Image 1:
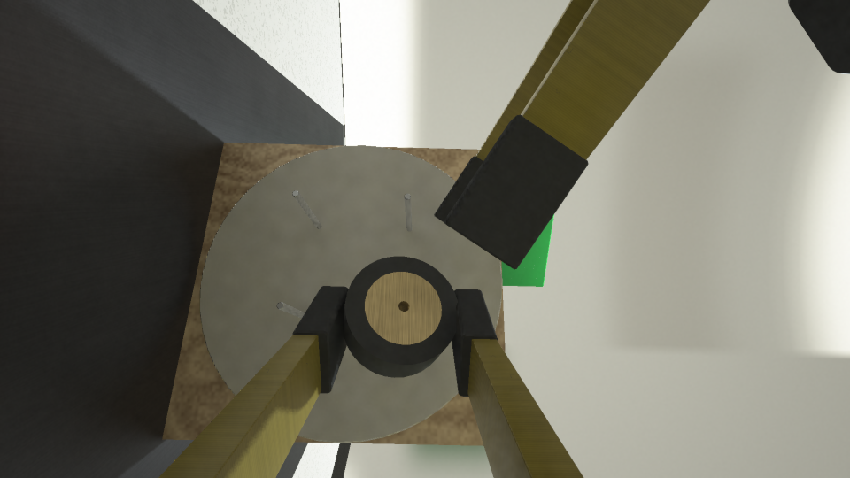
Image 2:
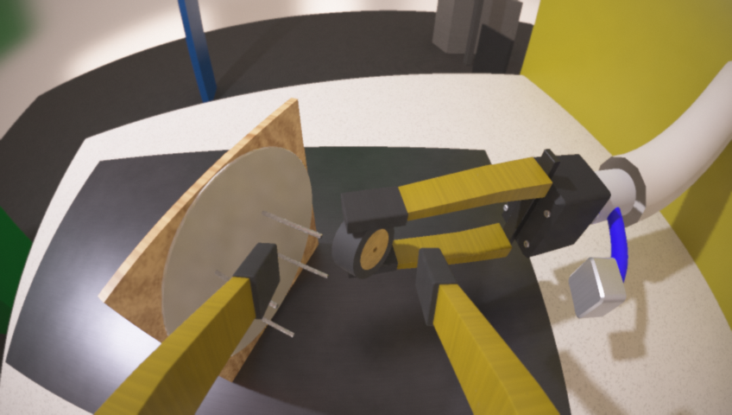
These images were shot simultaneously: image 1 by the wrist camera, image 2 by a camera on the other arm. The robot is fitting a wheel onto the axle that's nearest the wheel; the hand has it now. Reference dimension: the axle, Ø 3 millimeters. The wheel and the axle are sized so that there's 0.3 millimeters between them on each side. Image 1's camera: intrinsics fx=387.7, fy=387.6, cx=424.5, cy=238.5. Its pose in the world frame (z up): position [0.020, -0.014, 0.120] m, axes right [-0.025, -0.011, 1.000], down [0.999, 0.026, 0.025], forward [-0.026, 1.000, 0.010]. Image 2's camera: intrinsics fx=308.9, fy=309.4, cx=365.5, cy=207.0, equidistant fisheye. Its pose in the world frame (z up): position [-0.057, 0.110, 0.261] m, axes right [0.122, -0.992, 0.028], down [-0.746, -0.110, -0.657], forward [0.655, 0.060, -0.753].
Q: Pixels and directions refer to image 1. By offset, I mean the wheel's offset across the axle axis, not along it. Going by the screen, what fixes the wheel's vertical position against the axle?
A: Bring it higher
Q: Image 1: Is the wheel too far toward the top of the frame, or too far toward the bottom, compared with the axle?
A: Too far toward the bottom
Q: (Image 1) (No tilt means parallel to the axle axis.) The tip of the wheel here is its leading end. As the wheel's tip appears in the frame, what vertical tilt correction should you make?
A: Tip tilted up
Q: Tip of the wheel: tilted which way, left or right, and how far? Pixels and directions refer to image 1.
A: 12° to the left
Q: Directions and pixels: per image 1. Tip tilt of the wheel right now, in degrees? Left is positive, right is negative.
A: +12°
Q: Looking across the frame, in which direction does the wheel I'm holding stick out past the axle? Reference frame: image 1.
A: To the left.
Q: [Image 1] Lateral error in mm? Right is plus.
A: -2 mm
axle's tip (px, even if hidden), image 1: [403, 308]
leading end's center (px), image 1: [395, 324]
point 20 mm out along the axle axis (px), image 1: [401, 300]
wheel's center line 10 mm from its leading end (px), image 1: [400, 314]
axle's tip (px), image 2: [321, 236]
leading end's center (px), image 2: [353, 238]
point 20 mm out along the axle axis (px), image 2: [352, 248]
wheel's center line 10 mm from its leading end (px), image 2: [366, 245]
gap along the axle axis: 17 mm
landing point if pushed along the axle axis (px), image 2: [328, 228]
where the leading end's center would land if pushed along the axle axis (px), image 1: [397, 328]
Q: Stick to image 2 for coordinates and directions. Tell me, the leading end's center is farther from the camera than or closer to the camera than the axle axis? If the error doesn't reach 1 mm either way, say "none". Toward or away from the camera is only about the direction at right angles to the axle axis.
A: farther
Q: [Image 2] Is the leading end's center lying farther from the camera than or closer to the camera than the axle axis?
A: farther
